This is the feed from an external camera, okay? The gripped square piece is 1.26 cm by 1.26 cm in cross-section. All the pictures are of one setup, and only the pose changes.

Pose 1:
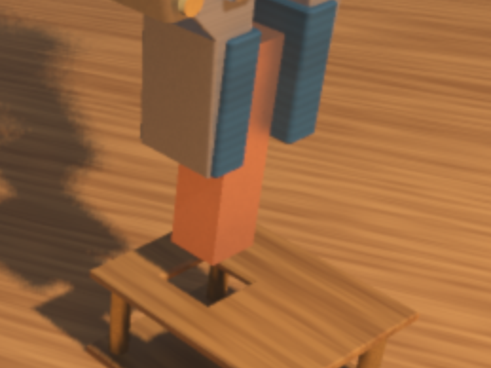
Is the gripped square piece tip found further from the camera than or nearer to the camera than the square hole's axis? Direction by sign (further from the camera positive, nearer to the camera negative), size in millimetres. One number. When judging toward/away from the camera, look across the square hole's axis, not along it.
0.0
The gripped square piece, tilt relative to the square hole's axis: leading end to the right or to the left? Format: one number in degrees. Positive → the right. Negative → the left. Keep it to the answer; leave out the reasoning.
0
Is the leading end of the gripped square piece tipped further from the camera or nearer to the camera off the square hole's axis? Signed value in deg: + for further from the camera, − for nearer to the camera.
0
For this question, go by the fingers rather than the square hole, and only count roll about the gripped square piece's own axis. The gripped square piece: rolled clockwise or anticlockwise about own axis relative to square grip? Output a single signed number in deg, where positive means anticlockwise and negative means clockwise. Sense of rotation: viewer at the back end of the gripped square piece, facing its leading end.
0
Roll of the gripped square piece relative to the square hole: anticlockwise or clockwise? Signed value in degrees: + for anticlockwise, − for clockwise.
0
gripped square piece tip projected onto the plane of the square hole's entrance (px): [207, 278]
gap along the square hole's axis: 9.6 mm

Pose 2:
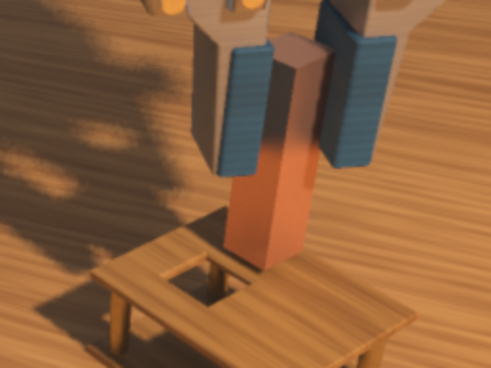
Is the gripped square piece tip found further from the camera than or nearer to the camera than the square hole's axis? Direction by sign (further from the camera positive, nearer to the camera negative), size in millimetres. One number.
11.4
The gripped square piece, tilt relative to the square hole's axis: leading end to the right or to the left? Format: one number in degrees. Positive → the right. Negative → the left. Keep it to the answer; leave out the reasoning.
0
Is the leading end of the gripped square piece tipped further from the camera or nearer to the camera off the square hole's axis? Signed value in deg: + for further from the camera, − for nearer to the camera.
0
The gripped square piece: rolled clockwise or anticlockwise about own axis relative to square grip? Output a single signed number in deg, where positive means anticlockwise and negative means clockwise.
31
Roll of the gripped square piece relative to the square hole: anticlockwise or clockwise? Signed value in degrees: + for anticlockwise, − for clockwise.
0
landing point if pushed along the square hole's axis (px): [261, 256]
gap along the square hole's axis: 2.1 mm

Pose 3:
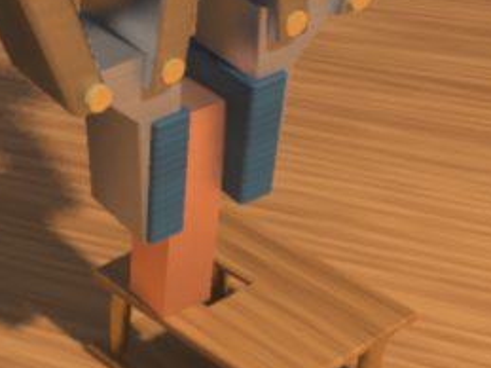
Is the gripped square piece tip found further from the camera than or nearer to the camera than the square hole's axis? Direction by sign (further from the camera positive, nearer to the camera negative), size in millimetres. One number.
-8.1
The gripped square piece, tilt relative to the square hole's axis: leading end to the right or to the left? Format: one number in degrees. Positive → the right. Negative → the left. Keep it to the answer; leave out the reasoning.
1
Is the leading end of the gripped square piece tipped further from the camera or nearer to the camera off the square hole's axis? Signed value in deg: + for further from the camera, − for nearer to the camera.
1
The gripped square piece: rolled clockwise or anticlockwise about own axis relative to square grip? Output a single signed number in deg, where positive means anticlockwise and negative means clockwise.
1
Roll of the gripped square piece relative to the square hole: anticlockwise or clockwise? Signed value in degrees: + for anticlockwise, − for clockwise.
-7
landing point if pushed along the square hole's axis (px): [169, 295]
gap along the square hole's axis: 0.4 mm
